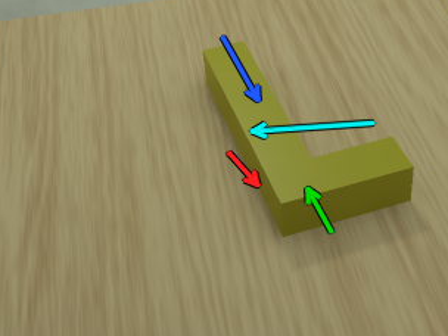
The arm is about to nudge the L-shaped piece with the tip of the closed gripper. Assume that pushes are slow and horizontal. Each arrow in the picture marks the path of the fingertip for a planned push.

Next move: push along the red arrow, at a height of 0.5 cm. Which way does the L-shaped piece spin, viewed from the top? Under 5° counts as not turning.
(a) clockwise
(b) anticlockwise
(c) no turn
c
